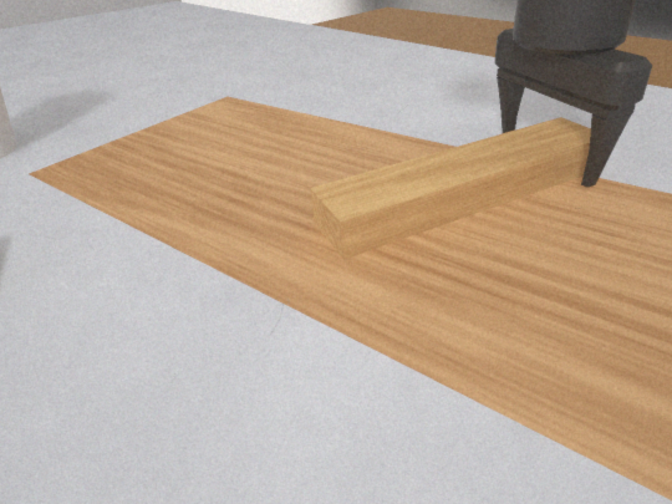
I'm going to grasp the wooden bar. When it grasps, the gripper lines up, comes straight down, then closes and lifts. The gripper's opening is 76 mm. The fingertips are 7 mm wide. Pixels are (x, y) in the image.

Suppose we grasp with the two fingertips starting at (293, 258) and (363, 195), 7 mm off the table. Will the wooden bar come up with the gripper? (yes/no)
no
